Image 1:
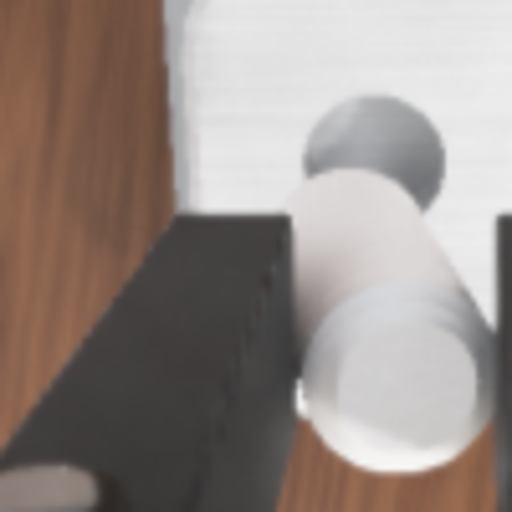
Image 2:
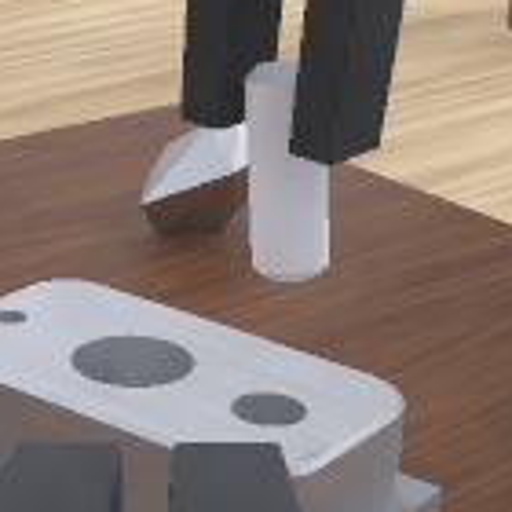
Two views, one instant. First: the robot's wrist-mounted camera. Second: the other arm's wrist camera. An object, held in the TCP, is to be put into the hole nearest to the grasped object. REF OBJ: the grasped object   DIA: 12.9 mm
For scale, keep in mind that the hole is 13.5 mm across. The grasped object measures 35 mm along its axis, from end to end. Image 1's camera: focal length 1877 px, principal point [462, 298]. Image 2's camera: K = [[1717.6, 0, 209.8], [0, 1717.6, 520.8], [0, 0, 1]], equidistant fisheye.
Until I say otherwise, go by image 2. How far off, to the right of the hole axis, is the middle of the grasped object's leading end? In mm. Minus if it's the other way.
2.1
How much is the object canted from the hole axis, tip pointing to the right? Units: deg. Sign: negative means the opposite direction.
6
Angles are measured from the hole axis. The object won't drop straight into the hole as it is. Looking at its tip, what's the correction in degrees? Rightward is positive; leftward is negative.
-6°
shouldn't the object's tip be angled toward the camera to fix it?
no
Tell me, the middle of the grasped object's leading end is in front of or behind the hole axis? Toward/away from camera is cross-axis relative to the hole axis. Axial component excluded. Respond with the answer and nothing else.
In front
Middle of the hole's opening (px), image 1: [374, 164]
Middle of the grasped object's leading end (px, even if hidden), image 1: [345, 241]
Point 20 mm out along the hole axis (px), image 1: [373, 219]
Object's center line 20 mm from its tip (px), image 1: [376, 315]
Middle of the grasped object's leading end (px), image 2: [291, 274]
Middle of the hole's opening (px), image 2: [268, 409]
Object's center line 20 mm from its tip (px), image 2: [286, 158]
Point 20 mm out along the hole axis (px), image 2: [276, 303]
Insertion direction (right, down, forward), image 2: [-0.05, 0.87, 0.50]
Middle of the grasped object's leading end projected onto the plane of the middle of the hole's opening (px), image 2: [280, 412]
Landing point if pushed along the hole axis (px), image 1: [350, 167]
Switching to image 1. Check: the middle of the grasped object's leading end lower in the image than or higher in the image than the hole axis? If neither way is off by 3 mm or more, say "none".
none
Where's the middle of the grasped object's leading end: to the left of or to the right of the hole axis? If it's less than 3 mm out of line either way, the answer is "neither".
neither
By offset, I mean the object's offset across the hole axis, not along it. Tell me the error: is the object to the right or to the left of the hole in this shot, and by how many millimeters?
To the left, 2.3 millimeters
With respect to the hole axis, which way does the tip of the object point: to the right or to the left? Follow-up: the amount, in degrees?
7° left
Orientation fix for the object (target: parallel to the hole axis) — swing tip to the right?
Yes
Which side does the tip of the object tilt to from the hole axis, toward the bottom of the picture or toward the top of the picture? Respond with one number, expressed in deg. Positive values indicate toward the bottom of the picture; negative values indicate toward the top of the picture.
0
